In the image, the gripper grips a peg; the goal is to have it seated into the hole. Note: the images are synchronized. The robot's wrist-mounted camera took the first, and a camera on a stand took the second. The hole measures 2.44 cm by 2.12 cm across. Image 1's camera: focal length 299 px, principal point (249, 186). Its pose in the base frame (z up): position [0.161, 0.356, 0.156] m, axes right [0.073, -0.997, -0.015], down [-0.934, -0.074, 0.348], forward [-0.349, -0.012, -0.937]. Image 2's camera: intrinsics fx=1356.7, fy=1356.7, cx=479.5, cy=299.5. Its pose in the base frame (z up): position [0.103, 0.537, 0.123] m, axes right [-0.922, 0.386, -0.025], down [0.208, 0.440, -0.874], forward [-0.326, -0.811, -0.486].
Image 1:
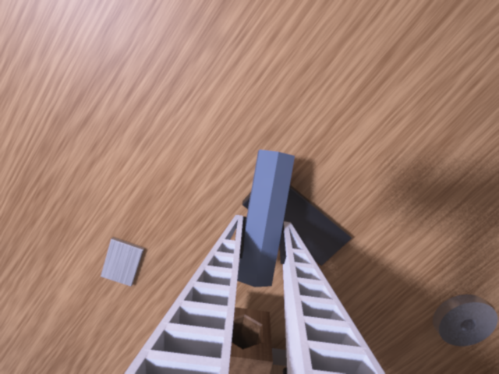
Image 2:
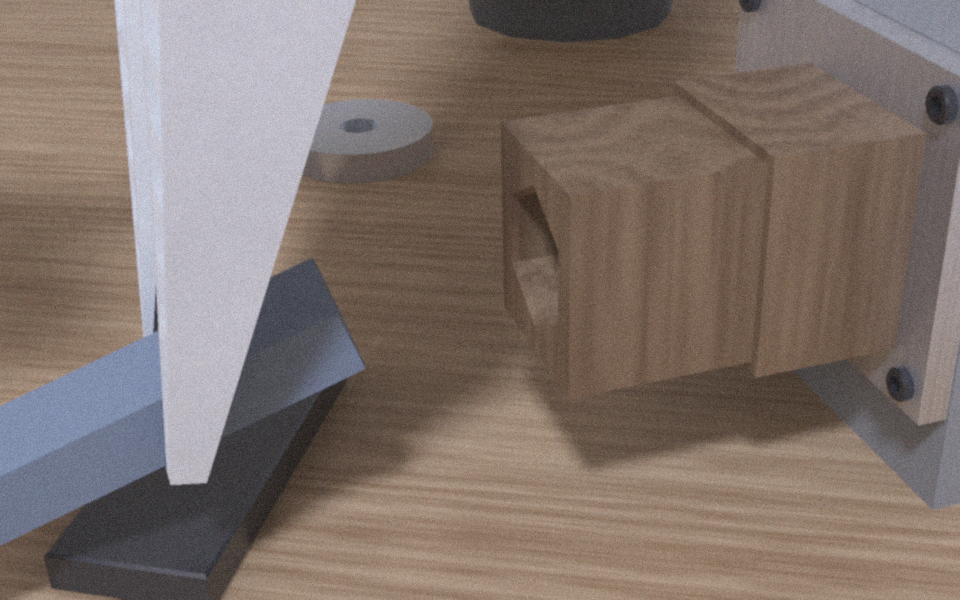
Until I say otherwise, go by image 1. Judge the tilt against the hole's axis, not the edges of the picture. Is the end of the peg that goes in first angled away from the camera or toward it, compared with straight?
toward
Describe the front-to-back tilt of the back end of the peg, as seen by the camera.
Leaning away from the camera
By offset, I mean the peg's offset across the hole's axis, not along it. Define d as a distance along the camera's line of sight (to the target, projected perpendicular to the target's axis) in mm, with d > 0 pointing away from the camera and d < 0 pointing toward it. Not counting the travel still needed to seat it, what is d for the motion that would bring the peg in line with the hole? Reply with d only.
-4.4
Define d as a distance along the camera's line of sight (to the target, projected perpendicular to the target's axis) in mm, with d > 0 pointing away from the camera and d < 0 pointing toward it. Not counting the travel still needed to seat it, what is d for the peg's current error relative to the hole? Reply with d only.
4.4
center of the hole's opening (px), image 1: (243, 330)
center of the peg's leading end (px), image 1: (253, 280)
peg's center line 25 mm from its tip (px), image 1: (261, 237)
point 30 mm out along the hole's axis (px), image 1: (251, 290)
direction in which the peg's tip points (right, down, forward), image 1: [-0.17, 0.99, 0.03]
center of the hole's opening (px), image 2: (533, 257)
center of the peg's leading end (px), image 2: (339, 312)
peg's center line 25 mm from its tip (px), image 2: (200, 379)
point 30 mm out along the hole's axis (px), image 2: (361, 286)
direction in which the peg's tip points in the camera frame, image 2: [0.90, -0.43, 0.07]
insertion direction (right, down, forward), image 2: [0.95, -0.17, 0.26]
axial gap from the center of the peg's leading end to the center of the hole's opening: 34.0 mm
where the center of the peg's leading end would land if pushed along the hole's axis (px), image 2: (533, 278)
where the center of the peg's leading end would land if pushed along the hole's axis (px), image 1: (244, 325)
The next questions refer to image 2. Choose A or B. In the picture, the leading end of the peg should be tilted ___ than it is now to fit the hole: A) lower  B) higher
A
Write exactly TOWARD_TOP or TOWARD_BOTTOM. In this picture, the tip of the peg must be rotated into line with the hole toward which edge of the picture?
TOWARD_BOTTOM
